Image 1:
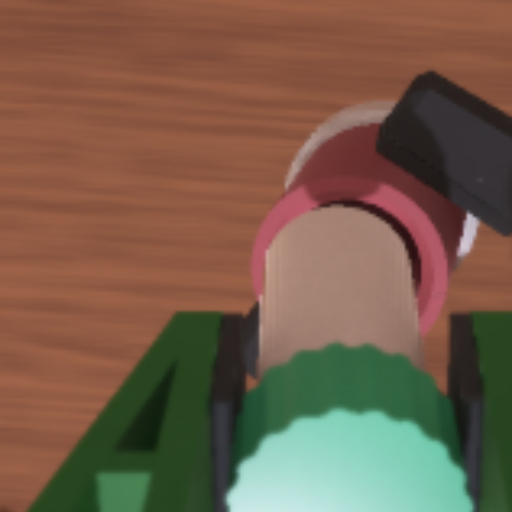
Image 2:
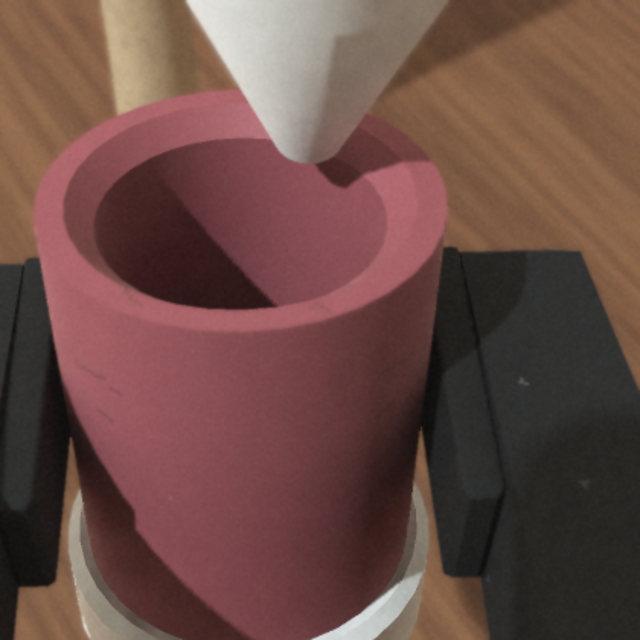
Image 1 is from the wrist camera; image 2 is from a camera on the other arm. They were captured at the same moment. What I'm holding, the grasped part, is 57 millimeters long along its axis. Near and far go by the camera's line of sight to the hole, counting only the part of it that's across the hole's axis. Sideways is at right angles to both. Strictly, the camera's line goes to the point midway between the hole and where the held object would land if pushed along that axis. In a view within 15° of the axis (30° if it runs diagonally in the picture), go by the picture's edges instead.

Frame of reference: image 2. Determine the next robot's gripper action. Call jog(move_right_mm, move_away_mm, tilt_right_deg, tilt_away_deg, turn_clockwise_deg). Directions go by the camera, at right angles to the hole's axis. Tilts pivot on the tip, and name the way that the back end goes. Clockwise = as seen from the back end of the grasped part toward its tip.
jog(-3.7, -4.6, 0, 12, 0)
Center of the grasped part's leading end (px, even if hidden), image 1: (334, 222)
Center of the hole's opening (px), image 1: (348, 272)
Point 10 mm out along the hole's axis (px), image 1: (334, 302)
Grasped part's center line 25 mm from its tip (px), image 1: (339, 327)
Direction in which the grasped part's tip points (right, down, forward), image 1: [-0.03, -0.40, 0.92]
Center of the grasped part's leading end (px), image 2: (308, 139)
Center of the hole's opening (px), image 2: (239, 195)
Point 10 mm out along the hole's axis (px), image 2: (235, 16)
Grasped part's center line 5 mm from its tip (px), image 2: (311, 67)
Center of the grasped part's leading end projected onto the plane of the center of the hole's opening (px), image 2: (308, 146)
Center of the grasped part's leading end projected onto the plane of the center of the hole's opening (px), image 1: (335, 221)
